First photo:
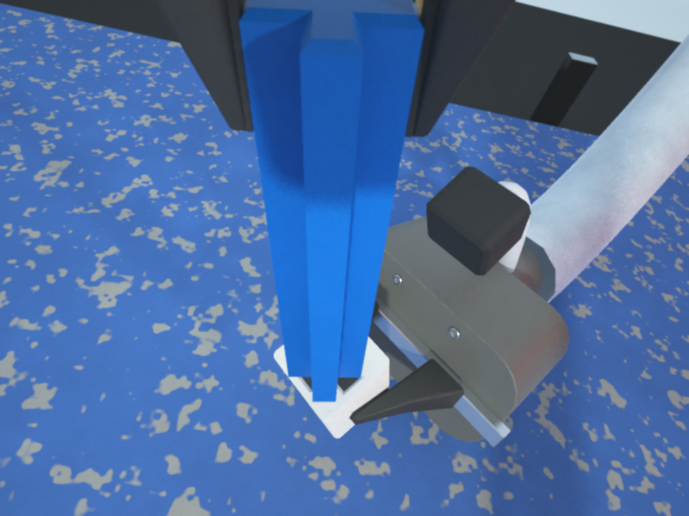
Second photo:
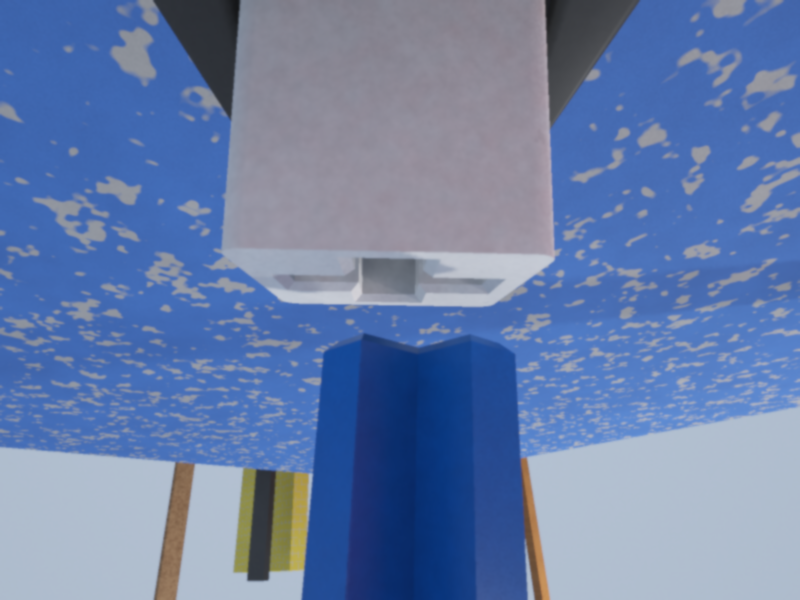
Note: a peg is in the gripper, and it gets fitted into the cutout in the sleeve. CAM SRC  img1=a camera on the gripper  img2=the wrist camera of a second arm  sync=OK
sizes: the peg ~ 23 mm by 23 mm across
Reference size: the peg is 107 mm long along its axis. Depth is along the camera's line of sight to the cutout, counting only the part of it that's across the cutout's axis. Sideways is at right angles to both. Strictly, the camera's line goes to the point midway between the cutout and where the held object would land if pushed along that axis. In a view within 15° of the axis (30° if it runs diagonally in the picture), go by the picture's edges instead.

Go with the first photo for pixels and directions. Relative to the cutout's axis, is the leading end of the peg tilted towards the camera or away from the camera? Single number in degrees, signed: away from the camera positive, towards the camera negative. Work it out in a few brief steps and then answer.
Leading end at [324, 368]
50 mm back along its center line: [326, 275]
If it were straight, that would be at [295, 302]
The difference has a component of 15.1 px away from the camera
At about 3.85 px/mm, that's 15.1 / 3.85 = 3.9 mm
Its back end leans asin(3.9 / 50) = 4° that way, so its leading end points towards the camera
So: -4
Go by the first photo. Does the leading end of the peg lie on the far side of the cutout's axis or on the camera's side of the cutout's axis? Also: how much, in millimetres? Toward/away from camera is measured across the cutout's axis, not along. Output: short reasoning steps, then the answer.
The first photo: leading end at [324, 368], cutout at [330, 358]
The second photo: leading end at [419, 354], cutout at [388, 285]
Let g be the gap along the axis, d the offset away from the first photo's camera, and s the offset to the right in the first photo
s ≈ -3.0 mm
In the first photo it looks -2.3 mm out along the axis: 0.33 g + 0.94 d + 0.03 s = -2.3
In the second photo it looks 8.5 mm out along the axis: 0.98 g - 0.06 d - 0.19 s = 8.5
Solving: g = 7.8 mm, d = -5.1 mm
So: Camera's side, 5.1 mm
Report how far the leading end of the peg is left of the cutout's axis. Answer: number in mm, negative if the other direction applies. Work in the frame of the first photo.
3.0
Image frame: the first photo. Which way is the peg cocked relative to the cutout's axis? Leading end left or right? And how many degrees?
Left, 10°
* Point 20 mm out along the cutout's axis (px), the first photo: [322, 337]
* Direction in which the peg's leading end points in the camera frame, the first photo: [-0.05, 0.63, 0.77]
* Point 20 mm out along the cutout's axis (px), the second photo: [385, 464]
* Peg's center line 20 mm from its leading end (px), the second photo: [416, 534]
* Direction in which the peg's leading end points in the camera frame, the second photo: [0.03, -0.93, 0.35]
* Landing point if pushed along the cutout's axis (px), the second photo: [420, 292]
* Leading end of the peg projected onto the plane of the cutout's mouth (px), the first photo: [327, 375]
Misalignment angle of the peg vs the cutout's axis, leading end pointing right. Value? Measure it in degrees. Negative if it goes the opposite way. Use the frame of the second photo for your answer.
1
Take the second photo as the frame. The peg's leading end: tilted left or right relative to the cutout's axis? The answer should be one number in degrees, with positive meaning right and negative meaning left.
1
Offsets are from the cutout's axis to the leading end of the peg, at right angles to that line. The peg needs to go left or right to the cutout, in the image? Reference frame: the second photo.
Left
